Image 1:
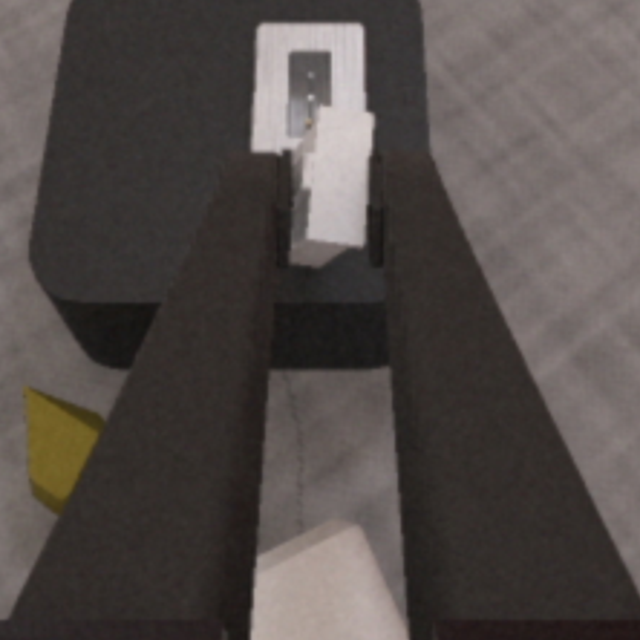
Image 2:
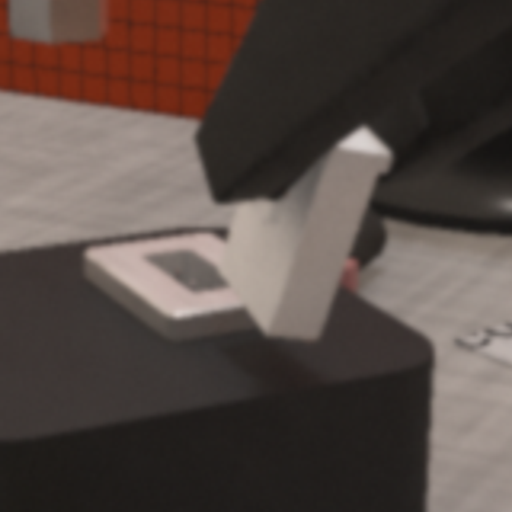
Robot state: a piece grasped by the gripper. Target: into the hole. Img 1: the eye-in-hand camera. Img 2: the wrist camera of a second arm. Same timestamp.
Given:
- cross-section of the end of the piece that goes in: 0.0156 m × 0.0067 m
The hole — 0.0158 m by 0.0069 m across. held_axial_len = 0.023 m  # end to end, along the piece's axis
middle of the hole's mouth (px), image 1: (309, 92)
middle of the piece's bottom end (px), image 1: (304, 210)
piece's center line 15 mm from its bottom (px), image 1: (327, 188)
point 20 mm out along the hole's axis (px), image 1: (307, 23)
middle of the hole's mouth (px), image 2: (191, 270)
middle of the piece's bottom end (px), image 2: (266, 305)
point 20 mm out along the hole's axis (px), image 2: (190, 107)
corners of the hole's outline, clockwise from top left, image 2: (138, 255), (189, 248), (246, 285), (193, 293)
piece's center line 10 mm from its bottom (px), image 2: (293, 225)
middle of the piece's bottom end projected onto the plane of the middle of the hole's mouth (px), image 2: (266, 323)
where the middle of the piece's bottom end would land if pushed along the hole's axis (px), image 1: (304, 216)
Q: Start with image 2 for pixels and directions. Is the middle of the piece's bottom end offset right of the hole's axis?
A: yes
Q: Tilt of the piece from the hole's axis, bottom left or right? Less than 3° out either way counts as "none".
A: left
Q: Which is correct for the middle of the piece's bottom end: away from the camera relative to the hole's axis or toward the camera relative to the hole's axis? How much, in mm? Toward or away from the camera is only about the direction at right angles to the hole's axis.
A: toward, 18.9 mm
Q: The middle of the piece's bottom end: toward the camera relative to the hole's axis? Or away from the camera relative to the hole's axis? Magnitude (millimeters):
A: toward, 18.9 mm
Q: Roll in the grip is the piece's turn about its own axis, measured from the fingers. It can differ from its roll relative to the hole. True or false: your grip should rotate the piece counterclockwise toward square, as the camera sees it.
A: True
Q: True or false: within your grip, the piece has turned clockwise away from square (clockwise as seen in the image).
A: True
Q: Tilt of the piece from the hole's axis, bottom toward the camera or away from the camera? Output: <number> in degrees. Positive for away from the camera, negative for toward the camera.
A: +5
